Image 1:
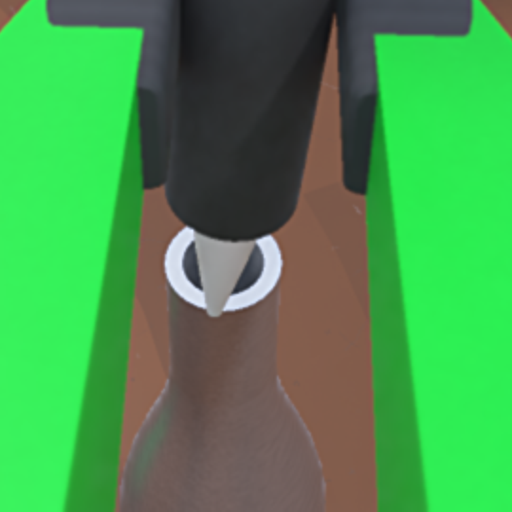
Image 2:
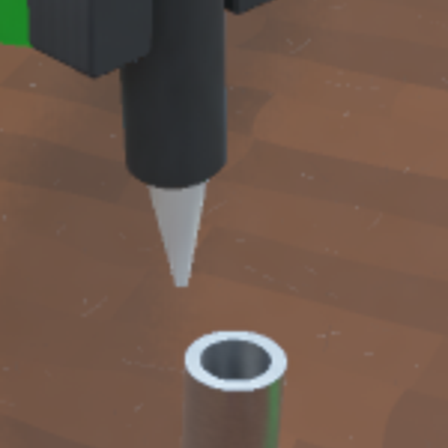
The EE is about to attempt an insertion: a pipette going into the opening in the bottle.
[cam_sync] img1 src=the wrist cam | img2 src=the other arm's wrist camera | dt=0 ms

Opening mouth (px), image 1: [223, 261]
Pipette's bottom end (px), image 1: [214, 309]
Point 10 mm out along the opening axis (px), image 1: [223, 206]
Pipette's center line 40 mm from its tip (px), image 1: [253, 37]
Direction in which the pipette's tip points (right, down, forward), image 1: [-0.11, 0.75, 0.65]
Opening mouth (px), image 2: [235, 360]
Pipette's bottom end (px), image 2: [181, 283]
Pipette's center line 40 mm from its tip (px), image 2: [170, 18]
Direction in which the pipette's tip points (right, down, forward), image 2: [0.13, 0.70, 0.70]
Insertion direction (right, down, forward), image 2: [0.05, 0.74, 0.67]
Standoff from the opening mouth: 0.6 cm
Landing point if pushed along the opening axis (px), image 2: [179, 322]
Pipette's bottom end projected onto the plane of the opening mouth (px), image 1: [214, 345]

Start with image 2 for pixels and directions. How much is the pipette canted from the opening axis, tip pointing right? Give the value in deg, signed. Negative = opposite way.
4

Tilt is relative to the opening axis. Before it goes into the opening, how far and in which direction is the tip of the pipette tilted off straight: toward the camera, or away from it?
3° away from the camera

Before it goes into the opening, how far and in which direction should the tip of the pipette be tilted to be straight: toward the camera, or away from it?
3° toward the camera

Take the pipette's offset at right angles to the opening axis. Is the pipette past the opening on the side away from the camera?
Yes

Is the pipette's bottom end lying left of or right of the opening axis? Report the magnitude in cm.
Left, 0.8 cm

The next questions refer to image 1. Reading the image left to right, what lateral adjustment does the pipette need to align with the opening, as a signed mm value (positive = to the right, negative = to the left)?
+1 mm

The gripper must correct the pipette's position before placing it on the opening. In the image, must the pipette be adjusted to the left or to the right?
To the right
